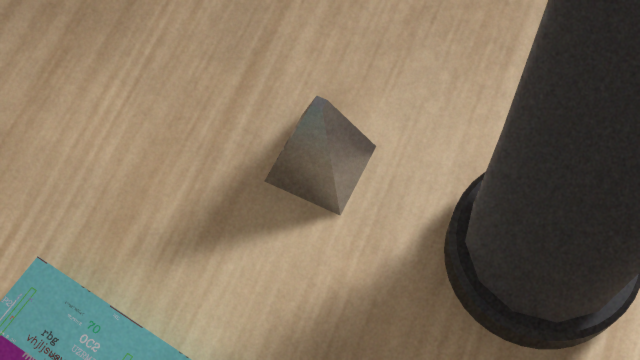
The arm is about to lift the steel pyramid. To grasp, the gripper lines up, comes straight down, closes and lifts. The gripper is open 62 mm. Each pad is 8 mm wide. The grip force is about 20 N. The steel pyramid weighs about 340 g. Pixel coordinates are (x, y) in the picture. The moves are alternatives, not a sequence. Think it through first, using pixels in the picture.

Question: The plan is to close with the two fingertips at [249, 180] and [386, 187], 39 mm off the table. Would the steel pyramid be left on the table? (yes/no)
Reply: Way in: clear.
Between the pads: nothing. They close 12 mm to the side of it.
Answer: yes

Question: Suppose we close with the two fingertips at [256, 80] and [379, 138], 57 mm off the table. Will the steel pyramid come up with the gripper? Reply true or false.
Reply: Way in: clear.
The fingers overlap it by 6 mm from their tips.
Width at the pads: 8 mm
Once gripped, the pads press on it about 15° from head-on.
Weight: about 340 g
Center of mass: [320, 148], 0 mm horizontally from the middle of where it's gripped
The pads can hold that.
Answer: true
